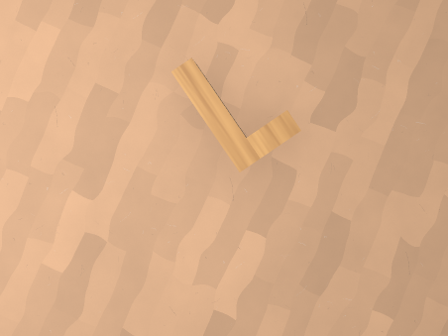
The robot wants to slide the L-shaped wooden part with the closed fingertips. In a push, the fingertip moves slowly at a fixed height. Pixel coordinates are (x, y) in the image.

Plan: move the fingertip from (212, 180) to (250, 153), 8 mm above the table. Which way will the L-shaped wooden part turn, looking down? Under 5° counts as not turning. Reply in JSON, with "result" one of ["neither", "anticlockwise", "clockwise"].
{"result": "anticlockwise"}
